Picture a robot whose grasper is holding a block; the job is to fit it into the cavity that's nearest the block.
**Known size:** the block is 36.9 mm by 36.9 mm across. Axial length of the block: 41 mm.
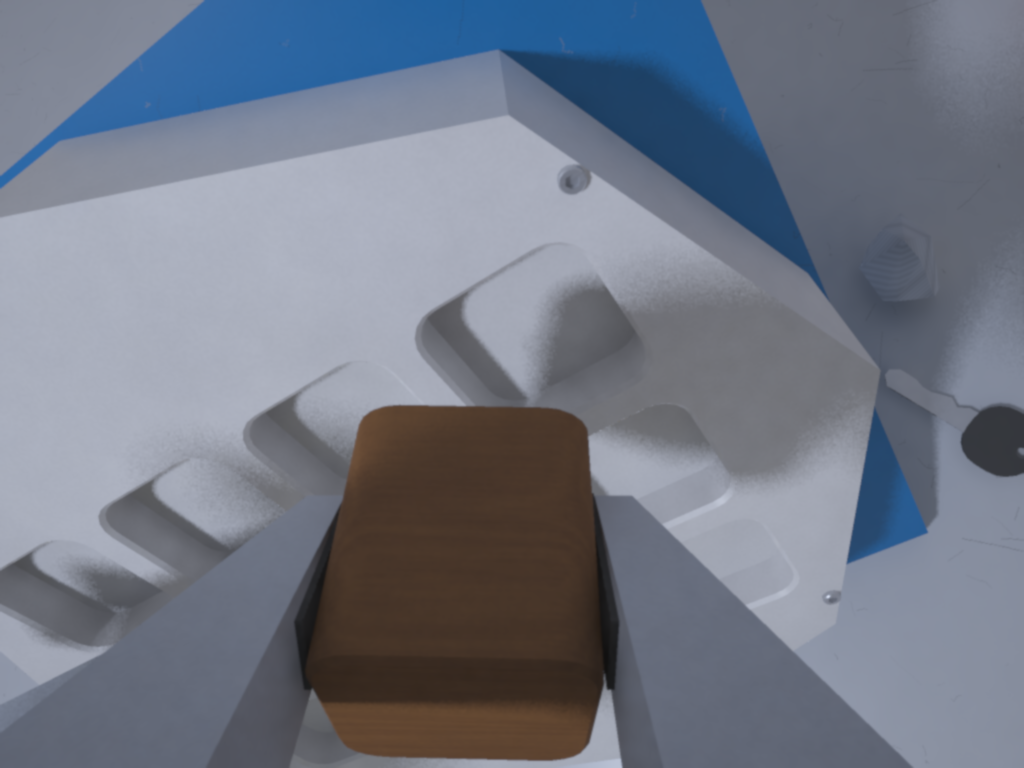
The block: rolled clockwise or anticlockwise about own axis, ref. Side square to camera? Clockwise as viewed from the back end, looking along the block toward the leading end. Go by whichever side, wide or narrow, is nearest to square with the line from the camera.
Anticlockwise

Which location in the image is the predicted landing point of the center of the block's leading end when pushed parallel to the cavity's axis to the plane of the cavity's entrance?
(474, 365)

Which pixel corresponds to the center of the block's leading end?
(476, 473)

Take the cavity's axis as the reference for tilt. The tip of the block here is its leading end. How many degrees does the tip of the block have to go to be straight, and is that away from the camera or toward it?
8°, away from the camera

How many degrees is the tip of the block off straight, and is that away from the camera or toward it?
8°, toward the camera

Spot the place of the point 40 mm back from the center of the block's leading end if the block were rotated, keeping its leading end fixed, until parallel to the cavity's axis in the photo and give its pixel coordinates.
(480, 694)

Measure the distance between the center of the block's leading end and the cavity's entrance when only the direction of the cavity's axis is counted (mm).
31 mm

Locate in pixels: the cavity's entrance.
(536, 350)

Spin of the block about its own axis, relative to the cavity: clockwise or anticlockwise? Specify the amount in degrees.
Clockwise, 33°

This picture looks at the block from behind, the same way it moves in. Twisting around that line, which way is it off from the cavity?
Clockwise.

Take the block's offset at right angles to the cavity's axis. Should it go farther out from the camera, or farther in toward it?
Farther in toward the camera, 3 mm.

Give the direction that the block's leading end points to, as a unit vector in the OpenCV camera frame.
[0.02, -0.73, 0.68]

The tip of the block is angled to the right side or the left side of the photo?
It is angled to the right side.

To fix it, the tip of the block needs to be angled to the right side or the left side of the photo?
It needs to be angled to the left side.
